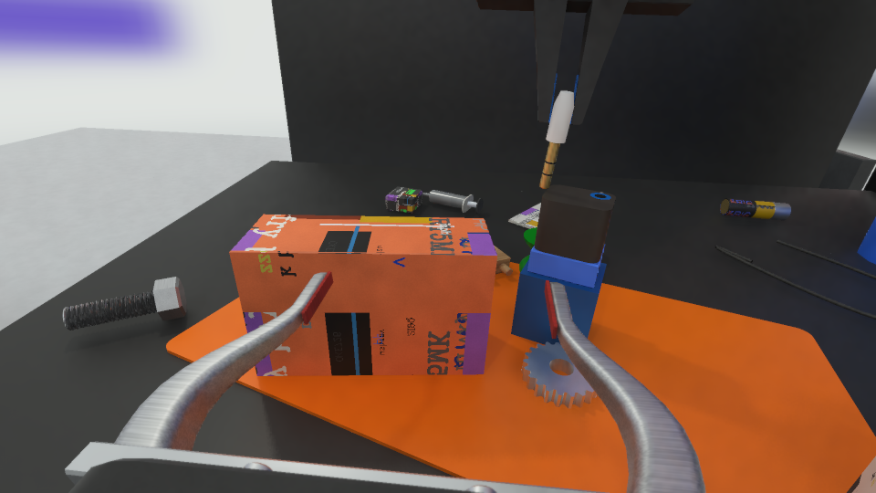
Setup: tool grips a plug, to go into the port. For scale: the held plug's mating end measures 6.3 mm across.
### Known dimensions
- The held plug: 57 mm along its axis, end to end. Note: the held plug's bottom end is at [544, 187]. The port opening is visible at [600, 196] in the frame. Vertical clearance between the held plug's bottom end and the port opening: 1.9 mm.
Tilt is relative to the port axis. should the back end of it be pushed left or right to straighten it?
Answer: left
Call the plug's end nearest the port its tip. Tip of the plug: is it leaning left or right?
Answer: Left.
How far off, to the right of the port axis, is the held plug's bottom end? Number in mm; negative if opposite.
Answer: -34
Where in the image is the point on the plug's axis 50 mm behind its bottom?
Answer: [564, 105]
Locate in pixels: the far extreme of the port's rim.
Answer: [600, 194]
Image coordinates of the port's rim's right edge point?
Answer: [606, 197]
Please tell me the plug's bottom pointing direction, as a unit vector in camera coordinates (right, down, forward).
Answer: [-0.09, 0.84, 0.53]
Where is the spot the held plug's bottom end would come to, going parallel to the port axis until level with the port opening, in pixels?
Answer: [543, 190]
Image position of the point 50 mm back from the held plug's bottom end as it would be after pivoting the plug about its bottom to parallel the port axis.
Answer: [557, 103]
